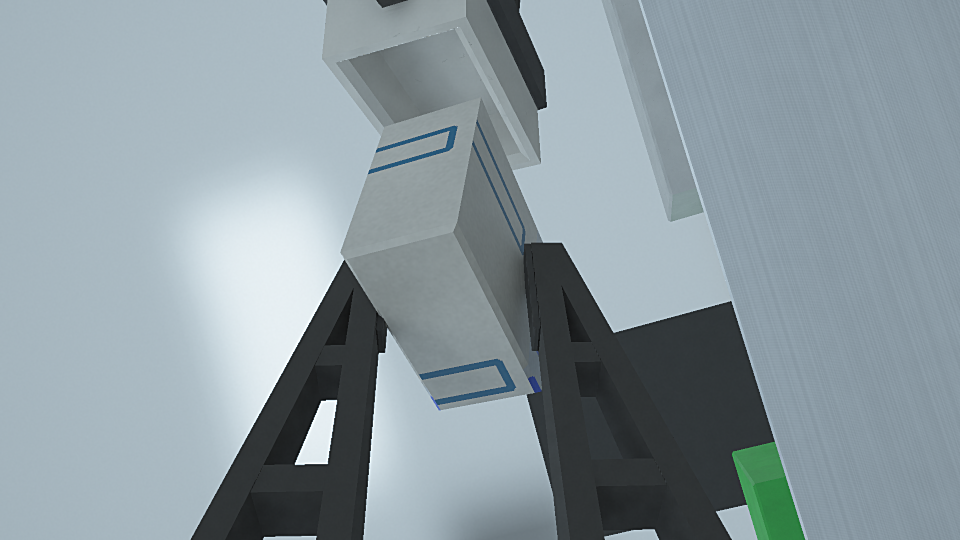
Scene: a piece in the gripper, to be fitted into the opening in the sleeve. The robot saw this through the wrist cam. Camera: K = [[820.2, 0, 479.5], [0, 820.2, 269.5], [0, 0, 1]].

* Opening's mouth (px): [441, 116]
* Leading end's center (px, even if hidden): [471, 191]
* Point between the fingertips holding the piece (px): [457, 255]
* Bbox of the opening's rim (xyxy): [347, 35, 521, 179]
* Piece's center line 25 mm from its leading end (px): [451, 303]
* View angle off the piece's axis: 36°
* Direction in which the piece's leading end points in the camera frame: [0.09, -0.65, 0.76]
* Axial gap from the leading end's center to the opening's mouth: 16.8 mm
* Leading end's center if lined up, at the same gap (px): [440, 201]
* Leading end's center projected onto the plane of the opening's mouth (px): [469, 105]
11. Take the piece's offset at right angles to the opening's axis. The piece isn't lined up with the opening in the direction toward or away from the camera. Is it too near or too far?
Too near
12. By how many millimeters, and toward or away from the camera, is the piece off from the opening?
2.7 mm toward the camera.
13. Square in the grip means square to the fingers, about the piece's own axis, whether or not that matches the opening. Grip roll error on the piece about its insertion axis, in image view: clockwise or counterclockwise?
counterclockwise
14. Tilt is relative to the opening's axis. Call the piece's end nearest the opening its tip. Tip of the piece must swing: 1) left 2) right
1
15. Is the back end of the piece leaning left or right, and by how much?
Left, 7°
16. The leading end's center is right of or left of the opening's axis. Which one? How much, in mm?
Right, 4.6 mm
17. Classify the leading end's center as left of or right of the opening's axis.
Right
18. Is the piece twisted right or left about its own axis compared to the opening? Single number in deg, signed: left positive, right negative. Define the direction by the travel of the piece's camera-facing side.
+2
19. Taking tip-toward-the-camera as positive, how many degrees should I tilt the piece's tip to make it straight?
20 degrees
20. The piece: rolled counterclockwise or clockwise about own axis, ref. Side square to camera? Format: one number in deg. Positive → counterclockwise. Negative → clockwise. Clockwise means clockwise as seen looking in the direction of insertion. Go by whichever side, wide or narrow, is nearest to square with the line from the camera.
+30
